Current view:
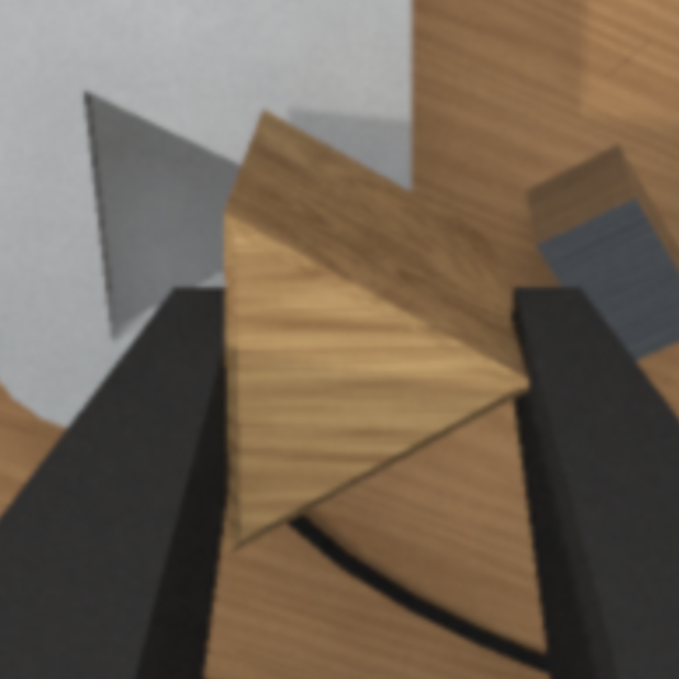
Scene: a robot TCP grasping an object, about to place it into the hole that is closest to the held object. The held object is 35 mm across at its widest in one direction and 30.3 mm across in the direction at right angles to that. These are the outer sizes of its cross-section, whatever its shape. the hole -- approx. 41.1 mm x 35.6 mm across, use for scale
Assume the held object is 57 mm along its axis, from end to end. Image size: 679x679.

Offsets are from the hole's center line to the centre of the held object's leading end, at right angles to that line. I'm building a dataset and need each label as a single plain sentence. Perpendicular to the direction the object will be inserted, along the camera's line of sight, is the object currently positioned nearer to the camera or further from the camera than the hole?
It is positioned nearer to the camera.
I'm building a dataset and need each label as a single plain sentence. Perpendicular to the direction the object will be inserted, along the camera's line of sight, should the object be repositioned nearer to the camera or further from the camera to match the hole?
It should be repositioned further from the camera.
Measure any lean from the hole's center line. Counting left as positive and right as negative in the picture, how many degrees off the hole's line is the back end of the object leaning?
2°
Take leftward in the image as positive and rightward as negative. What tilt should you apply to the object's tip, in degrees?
2°
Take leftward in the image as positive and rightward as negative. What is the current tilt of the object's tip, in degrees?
-2°
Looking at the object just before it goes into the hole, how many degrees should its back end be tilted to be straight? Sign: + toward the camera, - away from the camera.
-16°
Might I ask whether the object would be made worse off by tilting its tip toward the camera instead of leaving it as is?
No
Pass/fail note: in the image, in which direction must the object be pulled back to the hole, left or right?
Left
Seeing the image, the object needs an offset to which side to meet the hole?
The left
